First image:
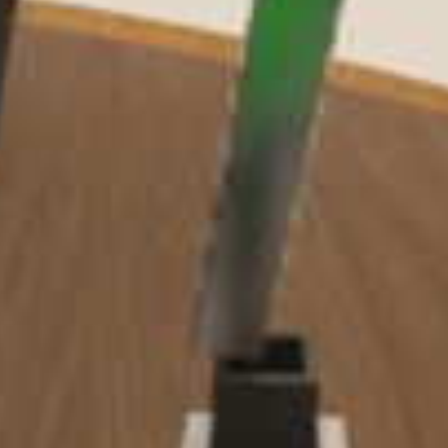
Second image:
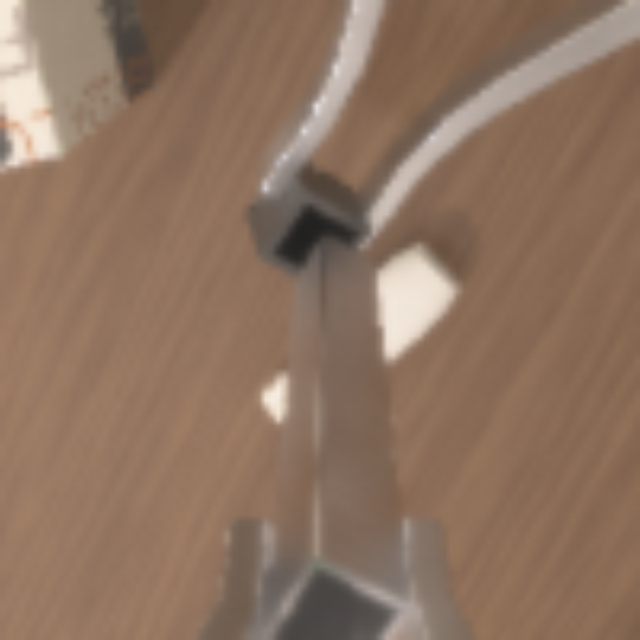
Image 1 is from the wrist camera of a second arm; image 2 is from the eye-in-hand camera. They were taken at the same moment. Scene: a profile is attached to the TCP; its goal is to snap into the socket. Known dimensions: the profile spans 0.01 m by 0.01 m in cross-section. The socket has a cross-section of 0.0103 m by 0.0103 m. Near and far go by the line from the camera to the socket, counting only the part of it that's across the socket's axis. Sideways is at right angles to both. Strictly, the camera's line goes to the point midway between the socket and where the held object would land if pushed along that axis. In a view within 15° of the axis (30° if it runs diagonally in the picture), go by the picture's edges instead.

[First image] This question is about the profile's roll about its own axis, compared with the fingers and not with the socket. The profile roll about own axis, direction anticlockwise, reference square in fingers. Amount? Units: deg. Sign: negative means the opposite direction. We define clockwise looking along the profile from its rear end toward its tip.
-30
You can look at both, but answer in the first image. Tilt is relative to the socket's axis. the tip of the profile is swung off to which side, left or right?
left
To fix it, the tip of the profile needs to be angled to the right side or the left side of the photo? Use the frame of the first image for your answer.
It needs to be angled to the right side.
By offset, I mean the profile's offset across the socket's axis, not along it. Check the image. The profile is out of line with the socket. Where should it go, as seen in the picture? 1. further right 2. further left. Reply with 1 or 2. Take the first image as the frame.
1
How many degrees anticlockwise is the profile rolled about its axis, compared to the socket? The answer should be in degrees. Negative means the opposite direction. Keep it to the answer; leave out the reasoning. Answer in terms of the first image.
3
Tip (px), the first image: x=226, y=338
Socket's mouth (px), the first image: x=266, y=354
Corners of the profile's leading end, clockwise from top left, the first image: x=191, y=315, x=262, y=326, x=264, y=362, x=189, y=351
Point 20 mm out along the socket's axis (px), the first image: x=269, y=215
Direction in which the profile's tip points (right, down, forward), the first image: [-0.17, 0.81, 0.56]
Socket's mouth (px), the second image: x=315, y=243
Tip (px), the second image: x=335, y=272
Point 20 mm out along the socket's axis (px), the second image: x=333, y=286
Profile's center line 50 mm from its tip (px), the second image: x=335, y=367
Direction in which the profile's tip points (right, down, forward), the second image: [0.05, -0.40, 0.91]
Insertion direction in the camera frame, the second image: [-0.09, -0.49, 0.87]
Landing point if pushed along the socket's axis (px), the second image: x=335, y=270
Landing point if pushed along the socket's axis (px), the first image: x=226, y=345
